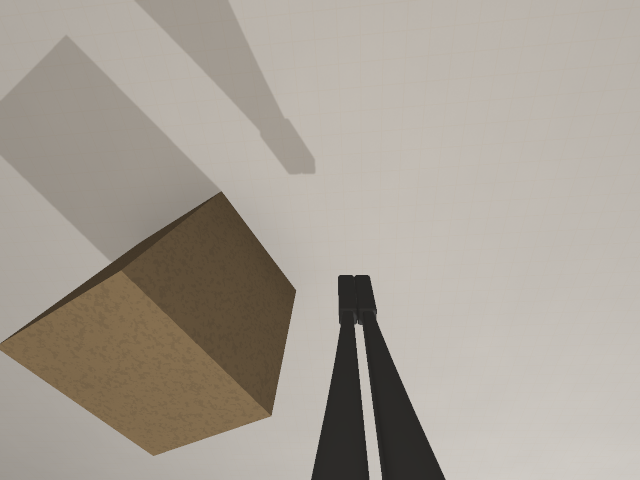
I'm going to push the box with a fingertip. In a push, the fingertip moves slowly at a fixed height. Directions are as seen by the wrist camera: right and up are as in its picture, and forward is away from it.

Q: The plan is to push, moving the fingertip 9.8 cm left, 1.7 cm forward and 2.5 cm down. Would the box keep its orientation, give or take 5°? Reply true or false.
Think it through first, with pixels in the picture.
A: The push goes from [353, 282] to [172, 322].
In the picture, it goes mostly left.
The center of mass is at [190, 310]. Projected to the push's height, it's at [182, 322].
The push's line passes through the center of mass.
Pushing left, through the center of mass, slides it with almost no turn.
Answer: true

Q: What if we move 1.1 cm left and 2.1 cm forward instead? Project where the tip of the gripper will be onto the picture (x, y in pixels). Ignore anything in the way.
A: [330, 276]

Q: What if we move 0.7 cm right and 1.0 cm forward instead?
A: [365, 279]
